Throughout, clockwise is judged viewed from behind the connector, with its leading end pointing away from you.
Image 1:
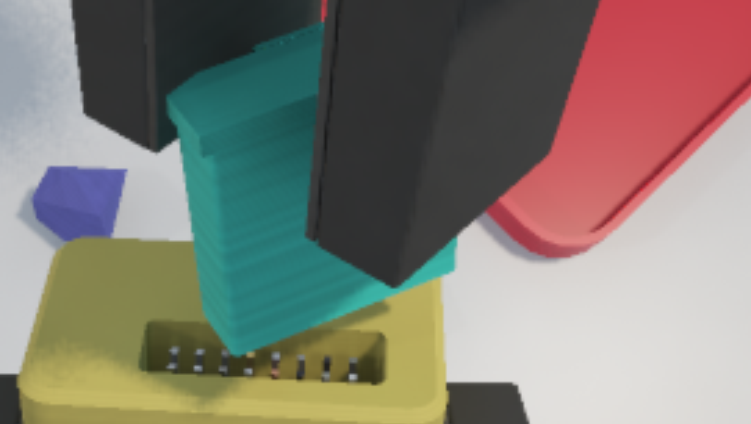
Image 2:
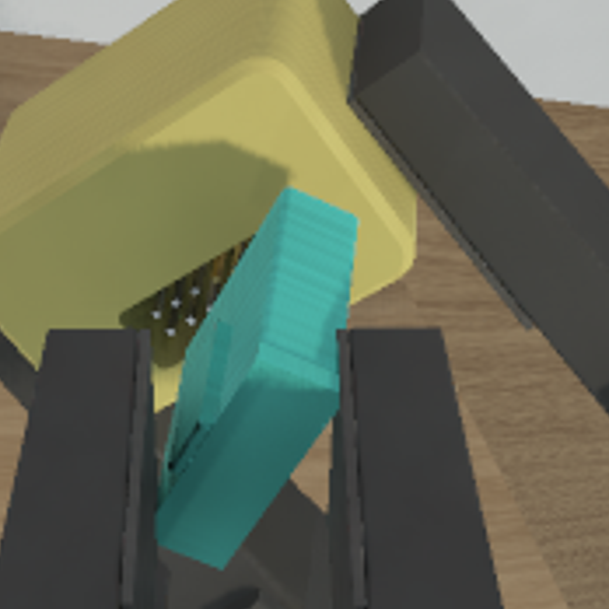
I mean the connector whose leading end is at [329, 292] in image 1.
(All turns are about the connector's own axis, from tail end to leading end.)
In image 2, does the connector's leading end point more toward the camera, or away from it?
away
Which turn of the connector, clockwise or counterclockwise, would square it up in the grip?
counterclockwise
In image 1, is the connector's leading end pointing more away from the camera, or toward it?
away
